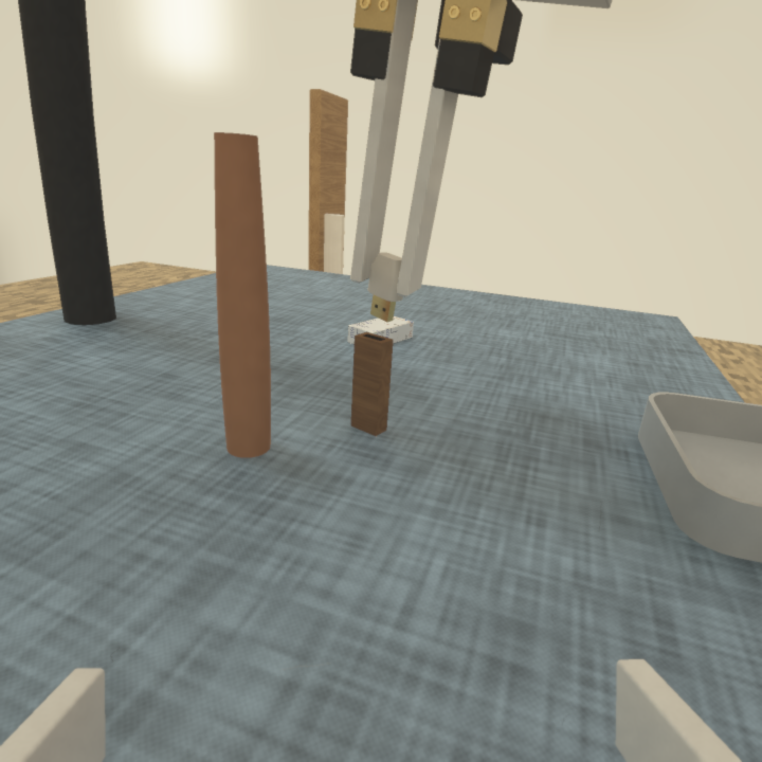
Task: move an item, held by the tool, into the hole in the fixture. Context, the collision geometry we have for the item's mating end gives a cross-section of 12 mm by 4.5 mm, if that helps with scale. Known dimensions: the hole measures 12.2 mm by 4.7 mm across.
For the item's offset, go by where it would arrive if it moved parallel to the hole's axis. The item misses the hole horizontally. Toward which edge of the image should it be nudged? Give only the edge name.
left

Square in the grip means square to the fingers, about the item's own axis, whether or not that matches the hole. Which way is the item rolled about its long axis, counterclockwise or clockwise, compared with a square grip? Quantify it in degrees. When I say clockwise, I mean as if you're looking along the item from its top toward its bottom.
clockwise, 15°

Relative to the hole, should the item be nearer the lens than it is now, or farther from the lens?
Nearer

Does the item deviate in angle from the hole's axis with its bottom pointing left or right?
left

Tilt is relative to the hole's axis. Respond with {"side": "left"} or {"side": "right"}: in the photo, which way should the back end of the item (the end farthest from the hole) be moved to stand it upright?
{"side": "left"}

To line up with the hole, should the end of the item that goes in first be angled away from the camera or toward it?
toward

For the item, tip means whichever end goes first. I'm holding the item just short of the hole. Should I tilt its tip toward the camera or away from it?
Toward the camera.

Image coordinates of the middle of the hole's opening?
(373, 337)

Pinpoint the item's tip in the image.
(381, 317)

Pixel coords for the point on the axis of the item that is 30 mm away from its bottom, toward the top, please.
(390, 260)

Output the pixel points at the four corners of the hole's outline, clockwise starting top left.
(361, 335), (367, 333), (386, 339), (380, 341)

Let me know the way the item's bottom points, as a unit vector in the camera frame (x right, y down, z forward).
[-0.15, 0.87, 0.47]

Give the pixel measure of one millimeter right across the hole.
2.0

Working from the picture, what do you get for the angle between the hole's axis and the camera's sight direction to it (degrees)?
73°

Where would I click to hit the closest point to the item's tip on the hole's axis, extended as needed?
(374, 318)

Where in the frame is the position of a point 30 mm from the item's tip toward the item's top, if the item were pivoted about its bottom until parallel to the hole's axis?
(385, 257)

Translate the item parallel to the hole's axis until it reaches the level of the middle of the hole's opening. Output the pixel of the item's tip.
(380, 335)

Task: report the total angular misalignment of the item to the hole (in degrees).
9°
